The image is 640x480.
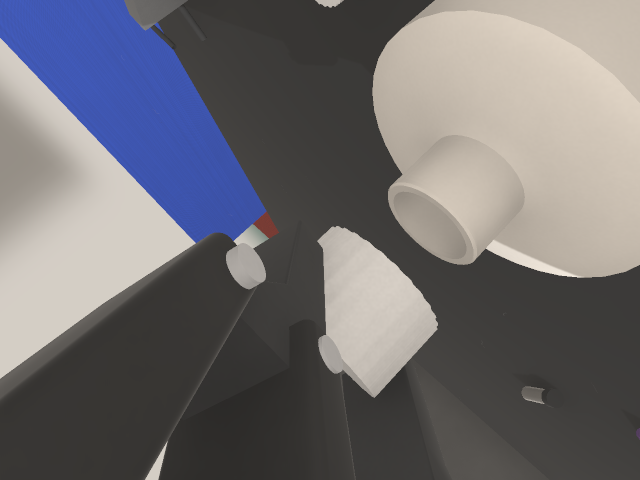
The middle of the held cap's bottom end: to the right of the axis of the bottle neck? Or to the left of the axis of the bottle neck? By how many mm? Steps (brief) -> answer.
Leading end at [380, 279], bottle neck at [427, 226]
Gap along the axis ≈ 16.6 mm
Pushed straight on, it lands at [430, 227]
Its miss has a component of 2.9 px right
Scale that way ≈ 4.53 px/mm
Offset = 2.9 / 4.53 = 0.6 mm
Answer: 0.6 mm right
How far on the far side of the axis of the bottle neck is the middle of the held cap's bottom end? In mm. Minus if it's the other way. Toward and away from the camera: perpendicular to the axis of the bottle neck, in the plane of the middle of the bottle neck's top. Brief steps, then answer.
Leading end at [380, 279], bottle neck at [427, 226]
Gap along the axis ≈ 16.6 mm
Pushed straight on, it lands at [430, 227]
Its miss has a component of 0.5 px to the near side
Scale that way ≈ 1.86 px/mm
Offset = 0.5 / 1.86 = 0.3 mm
Answer: -0.3
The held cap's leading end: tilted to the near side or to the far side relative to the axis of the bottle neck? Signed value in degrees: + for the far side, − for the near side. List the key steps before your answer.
Leading end at [380, 279]
10 mm back along its center line: [347, 312]
If it were straight, that would be at [348, 312]
The difference has a component of 0.0 px to the far side
At about 0.69 px/mm, that's 0.0 / 0.69 = 0.0 mm
Its tail end leans asin(0.0 / 10) = 0° that way
Answer: 0
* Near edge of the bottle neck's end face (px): [445, 208]
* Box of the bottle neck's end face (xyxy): [388, 185, 473, 264]
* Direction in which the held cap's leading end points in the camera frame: [0.71, -0.67, 0.21]
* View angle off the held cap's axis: 76°
